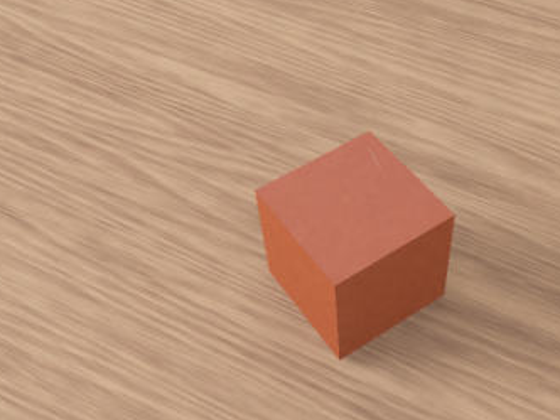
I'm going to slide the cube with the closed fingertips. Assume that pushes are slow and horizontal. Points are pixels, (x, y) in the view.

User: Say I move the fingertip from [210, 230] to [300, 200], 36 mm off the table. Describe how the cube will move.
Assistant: It slides, and turns clockwise by about 20° (seen from above).
